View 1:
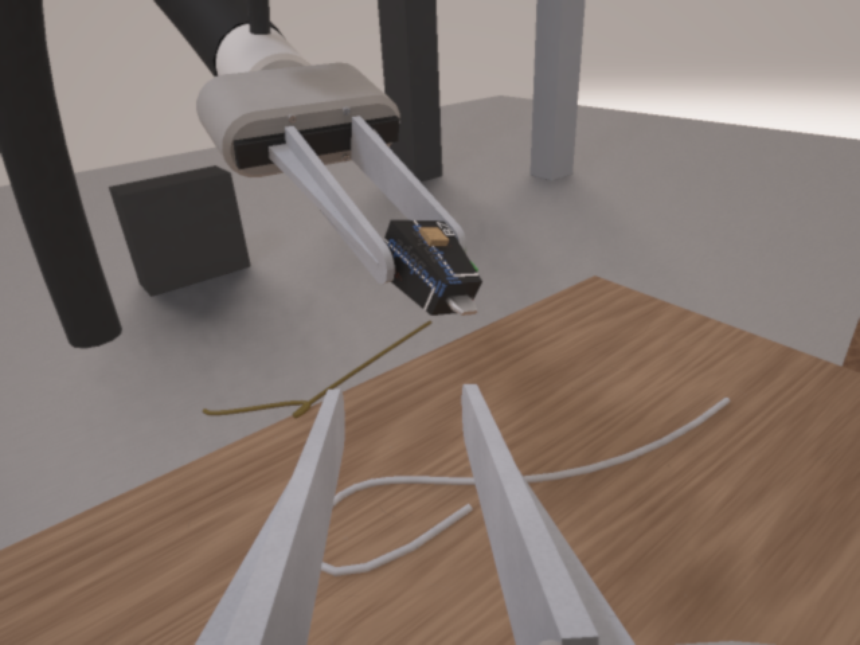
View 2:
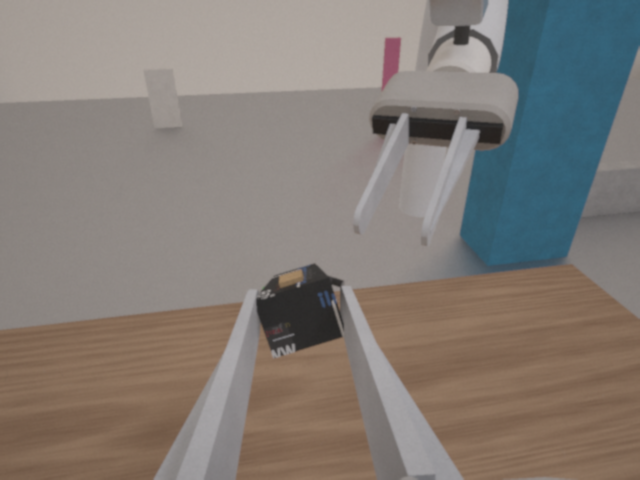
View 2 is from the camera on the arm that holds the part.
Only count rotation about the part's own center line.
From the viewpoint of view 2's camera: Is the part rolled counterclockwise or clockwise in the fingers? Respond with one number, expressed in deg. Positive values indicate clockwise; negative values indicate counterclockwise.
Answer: -16
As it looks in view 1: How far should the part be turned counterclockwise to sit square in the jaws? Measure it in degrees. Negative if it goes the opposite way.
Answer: 16
